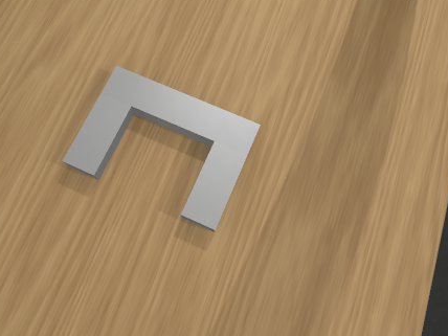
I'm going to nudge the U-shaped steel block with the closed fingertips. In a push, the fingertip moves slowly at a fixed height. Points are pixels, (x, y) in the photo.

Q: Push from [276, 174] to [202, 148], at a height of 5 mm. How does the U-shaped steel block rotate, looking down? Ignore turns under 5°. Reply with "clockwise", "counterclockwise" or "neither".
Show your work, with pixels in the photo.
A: In the photo, it goes mostly left.
The center of mass is at [168, 136].
The push's line passes through the center of mass.
Pushing left, through the center of mass, slides it with almost no turn.
Answer: neither
